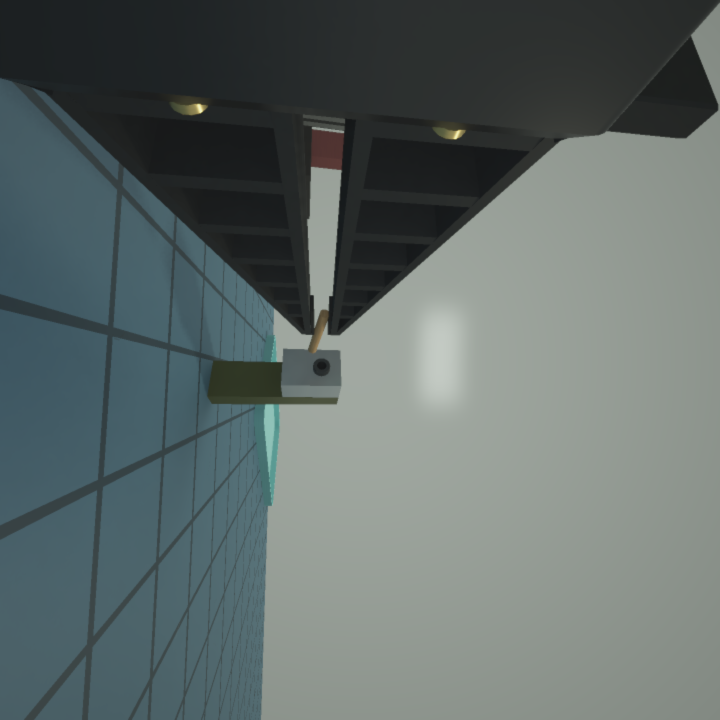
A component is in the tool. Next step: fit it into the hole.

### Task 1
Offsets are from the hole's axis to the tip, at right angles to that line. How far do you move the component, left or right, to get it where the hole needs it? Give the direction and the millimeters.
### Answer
6.4 mm right

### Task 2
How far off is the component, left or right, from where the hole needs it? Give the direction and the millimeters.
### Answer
6.4 mm left

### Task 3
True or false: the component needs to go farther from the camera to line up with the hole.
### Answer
True

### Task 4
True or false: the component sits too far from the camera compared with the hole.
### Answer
False

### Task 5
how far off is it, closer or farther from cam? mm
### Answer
closer, 3.3 mm

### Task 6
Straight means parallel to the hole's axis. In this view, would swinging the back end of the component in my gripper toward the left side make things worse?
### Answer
No
